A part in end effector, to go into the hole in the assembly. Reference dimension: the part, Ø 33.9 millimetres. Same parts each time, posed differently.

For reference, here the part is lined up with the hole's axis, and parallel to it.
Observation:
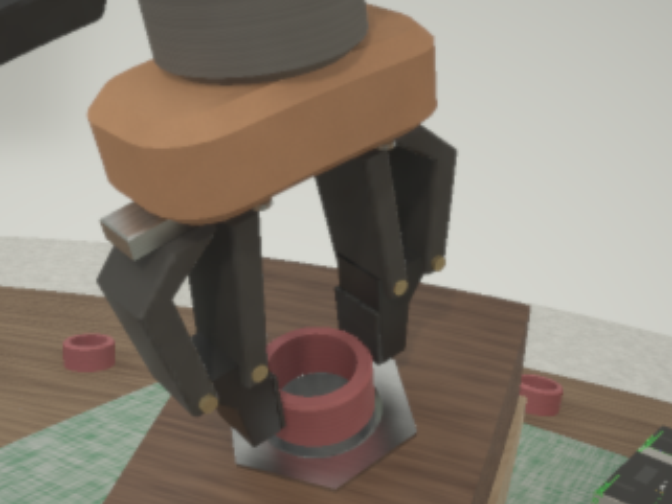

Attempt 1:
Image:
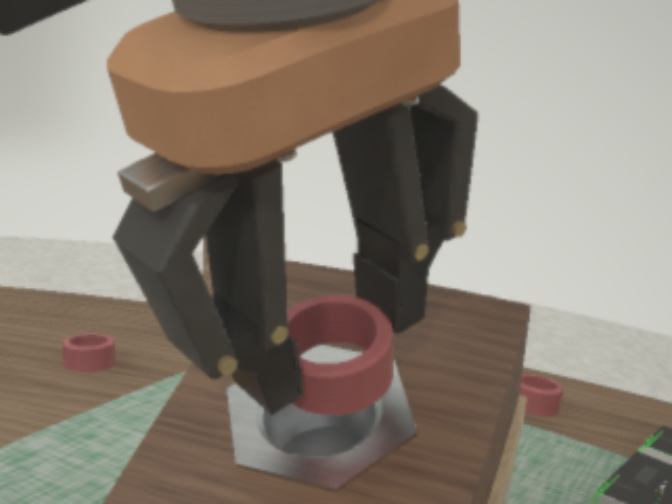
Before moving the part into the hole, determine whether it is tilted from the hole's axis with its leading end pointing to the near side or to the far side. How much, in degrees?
0 degrees
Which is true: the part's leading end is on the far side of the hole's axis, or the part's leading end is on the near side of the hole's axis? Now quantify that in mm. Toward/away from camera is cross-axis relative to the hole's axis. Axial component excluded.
Far side, 3 mm

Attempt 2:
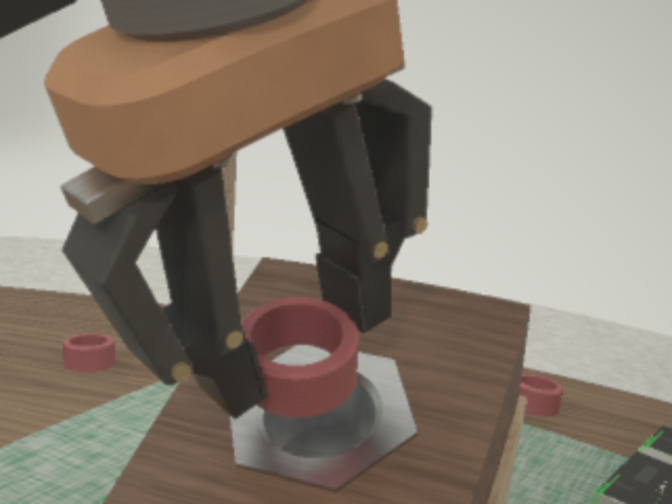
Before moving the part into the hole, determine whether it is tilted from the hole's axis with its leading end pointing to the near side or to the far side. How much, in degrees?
0 degrees
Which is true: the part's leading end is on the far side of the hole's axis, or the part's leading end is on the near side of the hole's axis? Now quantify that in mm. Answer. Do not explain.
Far side, 3 mm

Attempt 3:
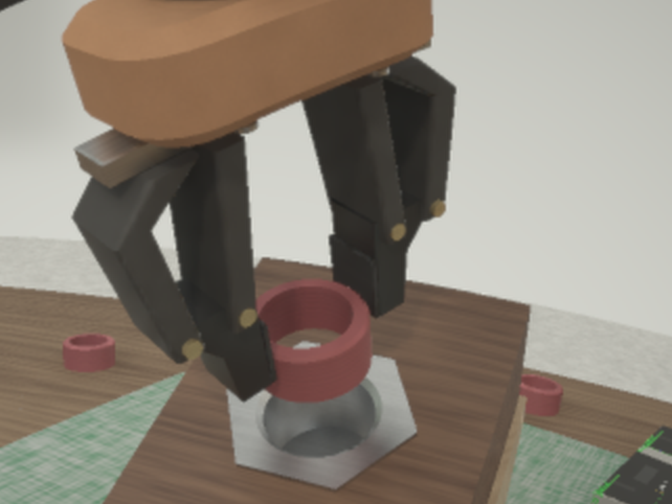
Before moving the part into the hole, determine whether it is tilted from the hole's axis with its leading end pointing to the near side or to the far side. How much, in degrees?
0 degrees
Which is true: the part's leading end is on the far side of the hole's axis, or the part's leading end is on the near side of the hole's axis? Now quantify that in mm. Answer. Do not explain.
0 mm

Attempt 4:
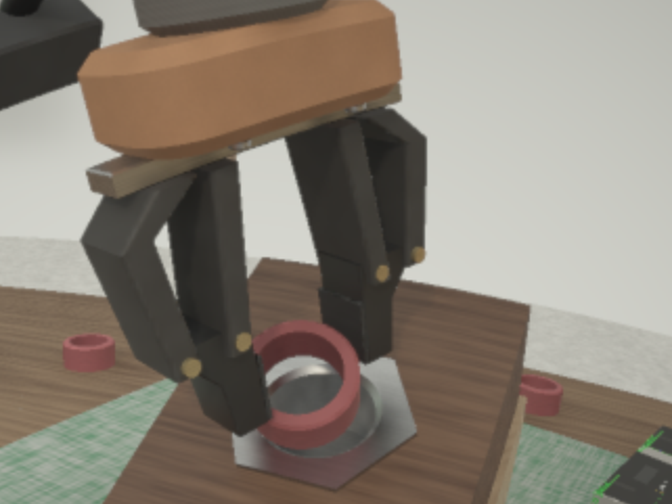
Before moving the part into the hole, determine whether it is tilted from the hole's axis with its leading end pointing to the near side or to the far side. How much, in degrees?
Far side, 20 degrees
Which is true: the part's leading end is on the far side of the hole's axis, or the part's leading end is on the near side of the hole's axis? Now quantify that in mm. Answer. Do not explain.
0 mm

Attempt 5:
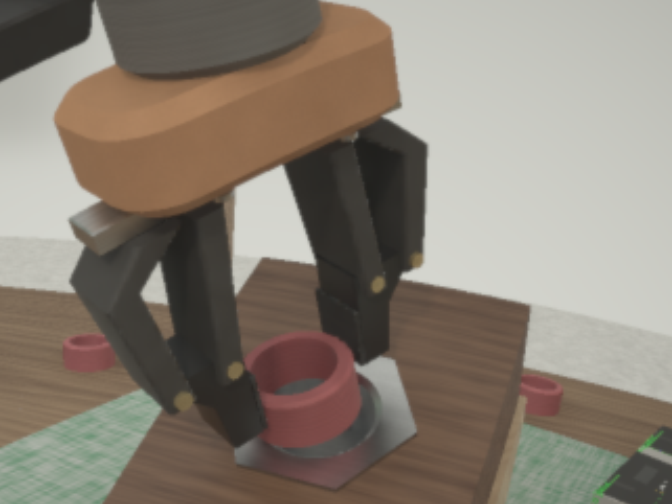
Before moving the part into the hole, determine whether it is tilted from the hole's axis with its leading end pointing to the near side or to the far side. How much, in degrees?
Near side, 6 degrees
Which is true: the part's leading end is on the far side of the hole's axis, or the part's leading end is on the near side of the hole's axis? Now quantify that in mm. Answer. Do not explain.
Near side, 1 mm

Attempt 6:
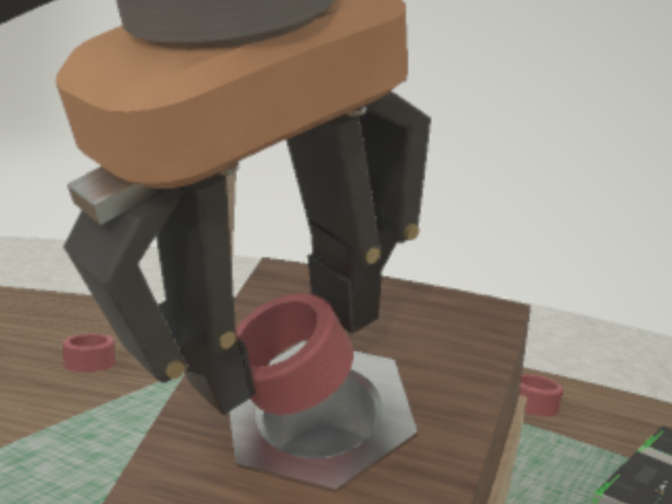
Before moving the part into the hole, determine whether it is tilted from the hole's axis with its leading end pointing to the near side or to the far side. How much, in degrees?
Near side, 3 degrees
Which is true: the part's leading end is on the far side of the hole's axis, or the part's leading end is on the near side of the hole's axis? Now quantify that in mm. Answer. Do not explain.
Far side, 6 mm

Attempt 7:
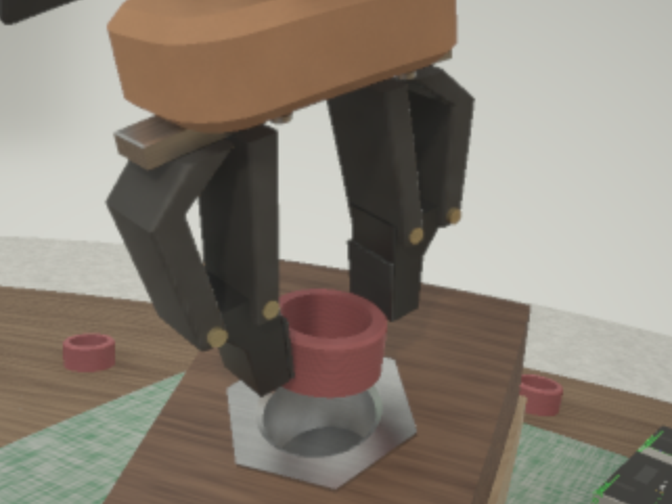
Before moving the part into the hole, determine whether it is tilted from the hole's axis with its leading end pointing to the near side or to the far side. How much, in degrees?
Near side, 11 degrees
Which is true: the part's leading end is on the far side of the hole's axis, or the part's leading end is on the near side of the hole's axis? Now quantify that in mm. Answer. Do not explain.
Far side, 1 mm
